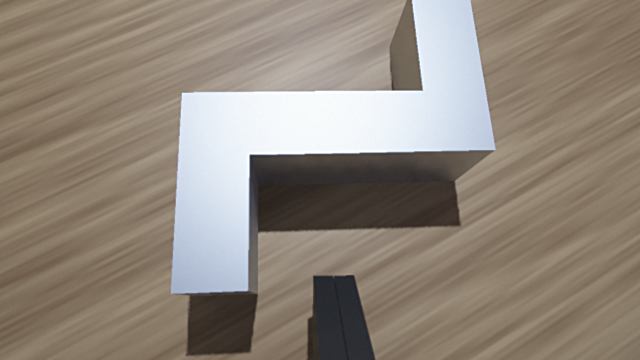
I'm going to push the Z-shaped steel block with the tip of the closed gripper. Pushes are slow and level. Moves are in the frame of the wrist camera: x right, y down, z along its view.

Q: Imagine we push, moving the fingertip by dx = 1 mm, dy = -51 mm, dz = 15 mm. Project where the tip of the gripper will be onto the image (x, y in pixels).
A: (335, 114)

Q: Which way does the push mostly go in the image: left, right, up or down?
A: up

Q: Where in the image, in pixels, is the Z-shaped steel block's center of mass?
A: (334, 141)

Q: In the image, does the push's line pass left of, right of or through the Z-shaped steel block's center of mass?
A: Through it

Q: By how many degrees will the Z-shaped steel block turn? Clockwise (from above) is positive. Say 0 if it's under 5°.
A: 0
